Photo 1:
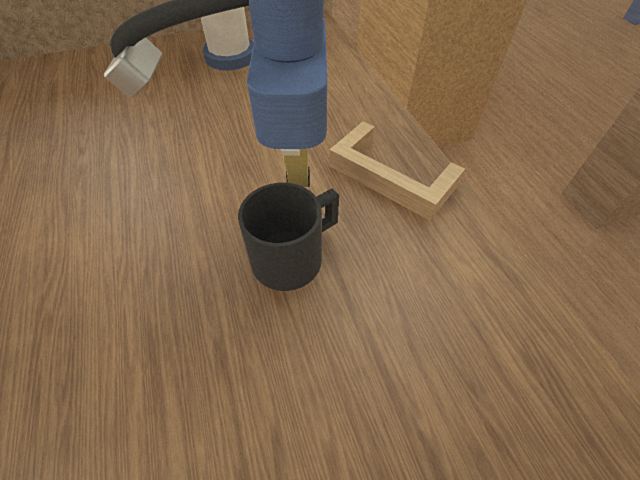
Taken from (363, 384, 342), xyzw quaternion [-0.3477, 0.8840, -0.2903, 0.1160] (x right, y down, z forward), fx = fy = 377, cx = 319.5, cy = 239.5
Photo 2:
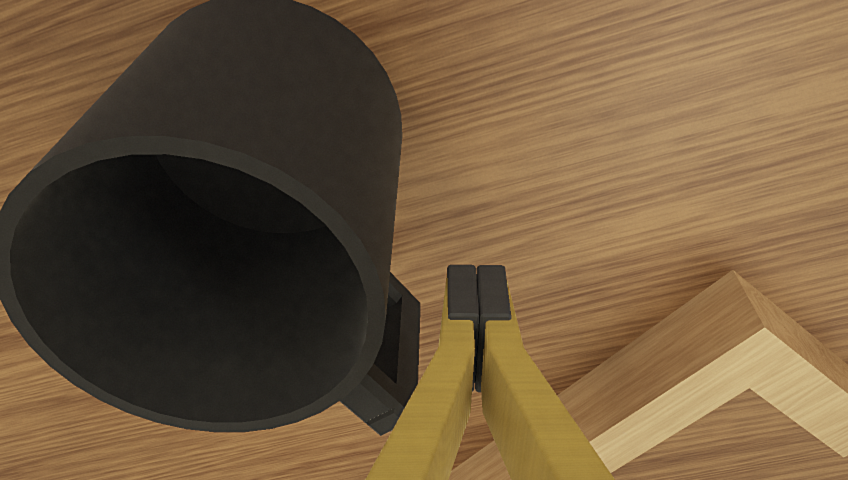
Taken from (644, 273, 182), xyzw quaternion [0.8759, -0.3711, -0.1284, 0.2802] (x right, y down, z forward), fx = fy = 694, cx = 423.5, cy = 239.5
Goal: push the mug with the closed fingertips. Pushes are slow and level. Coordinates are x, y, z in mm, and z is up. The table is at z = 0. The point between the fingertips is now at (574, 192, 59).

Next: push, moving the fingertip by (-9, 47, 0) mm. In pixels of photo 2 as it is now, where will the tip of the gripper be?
(287, 209)

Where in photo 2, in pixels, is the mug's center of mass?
(261, 204)

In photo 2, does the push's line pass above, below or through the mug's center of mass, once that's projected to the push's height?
Above it

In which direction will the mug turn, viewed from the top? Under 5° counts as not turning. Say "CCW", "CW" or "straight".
CCW
